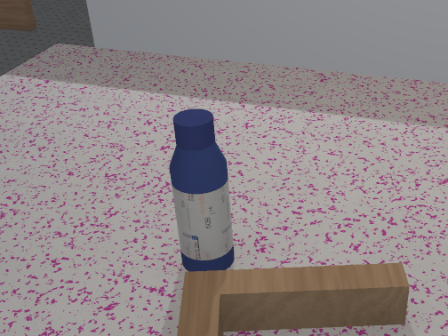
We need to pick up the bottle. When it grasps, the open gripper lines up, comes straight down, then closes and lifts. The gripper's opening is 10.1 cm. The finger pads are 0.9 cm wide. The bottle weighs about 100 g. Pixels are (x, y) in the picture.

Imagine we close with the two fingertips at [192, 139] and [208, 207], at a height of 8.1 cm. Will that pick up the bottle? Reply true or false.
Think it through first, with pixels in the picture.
Way in: clear.
The fingers overlap it by 4.4 cm from their tips.
Width at the pads: 4.1 cm
Once gripped, the pads press on it head-on.
Weight: about 100 g
Center of mass: [202, 201], 0.1 cm horizontally from the middle of where it's gripped
The pads can hold that.
Answer: true
